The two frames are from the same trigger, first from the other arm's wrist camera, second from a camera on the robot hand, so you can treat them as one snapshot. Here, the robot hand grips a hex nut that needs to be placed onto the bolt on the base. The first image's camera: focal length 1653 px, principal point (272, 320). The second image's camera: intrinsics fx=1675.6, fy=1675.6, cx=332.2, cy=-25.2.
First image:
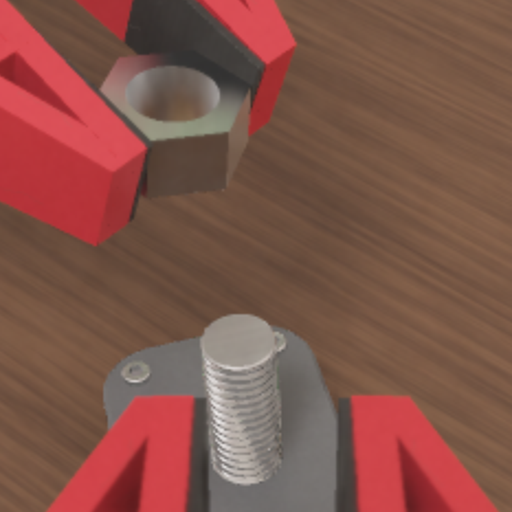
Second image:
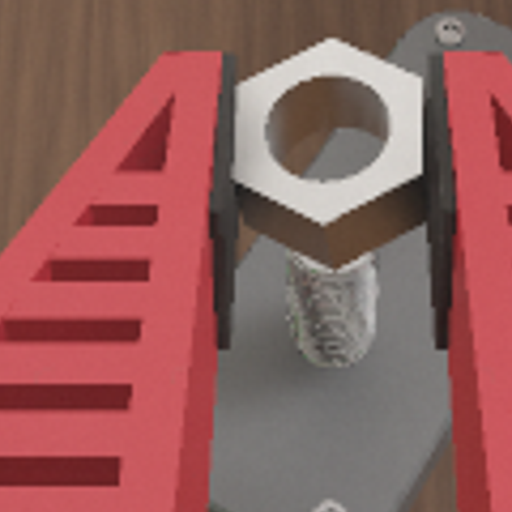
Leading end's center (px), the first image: (171, 152)
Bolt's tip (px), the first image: (238, 340)
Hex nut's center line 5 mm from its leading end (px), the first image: (172, 118)
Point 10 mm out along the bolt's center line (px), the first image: (234, 285)
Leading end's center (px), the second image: (338, 178)
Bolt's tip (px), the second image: (332, 232)
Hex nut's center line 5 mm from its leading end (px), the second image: (331, 149)
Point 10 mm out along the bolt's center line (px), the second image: (332, 185)
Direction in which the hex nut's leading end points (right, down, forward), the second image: [0.11, 0.61, 0.79]
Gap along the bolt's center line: 26.9 mm
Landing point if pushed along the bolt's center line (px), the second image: (337, 309)
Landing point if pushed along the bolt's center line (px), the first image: (187, 309)

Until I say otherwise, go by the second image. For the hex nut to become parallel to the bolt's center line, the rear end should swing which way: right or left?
Right

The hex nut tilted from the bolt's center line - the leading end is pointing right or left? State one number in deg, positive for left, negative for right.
-6

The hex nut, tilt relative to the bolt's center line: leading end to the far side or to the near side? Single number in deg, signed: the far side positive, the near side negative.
-2

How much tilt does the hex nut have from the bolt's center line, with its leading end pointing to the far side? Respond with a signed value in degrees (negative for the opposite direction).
-2

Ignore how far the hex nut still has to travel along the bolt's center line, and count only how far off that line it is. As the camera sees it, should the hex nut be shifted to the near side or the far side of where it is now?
the far side

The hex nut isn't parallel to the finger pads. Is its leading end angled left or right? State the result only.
Right
